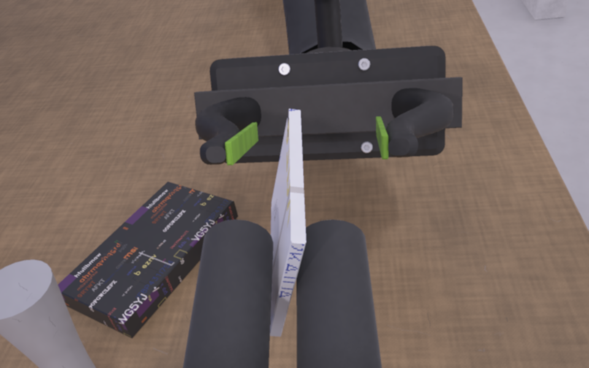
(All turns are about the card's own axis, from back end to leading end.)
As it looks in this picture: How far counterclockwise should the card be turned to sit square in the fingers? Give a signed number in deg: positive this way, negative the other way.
9
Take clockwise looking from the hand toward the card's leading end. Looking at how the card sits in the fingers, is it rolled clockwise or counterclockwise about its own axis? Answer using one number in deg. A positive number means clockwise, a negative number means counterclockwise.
9
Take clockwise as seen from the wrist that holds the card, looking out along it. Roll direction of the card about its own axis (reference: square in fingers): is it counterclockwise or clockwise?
Clockwise
